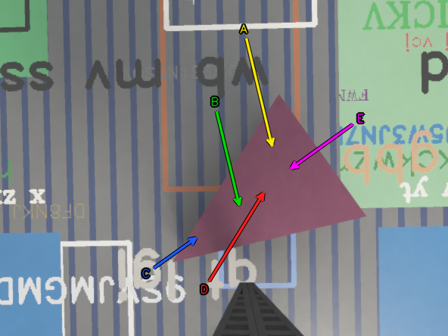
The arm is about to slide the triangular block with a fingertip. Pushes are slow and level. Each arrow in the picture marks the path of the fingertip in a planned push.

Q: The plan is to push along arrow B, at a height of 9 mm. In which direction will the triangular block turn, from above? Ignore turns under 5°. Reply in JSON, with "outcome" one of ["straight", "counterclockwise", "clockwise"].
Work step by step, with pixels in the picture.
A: The push goes from [216, 112] to [239, 204].
In the picture, it goes mostly down.
The center of mass is at [267, 190].
The push's line passes left of the center of mass.
Pushing down, left of the center of mass, turns it counterclockwise.
Answer: {"outcome": "counterclockwise"}
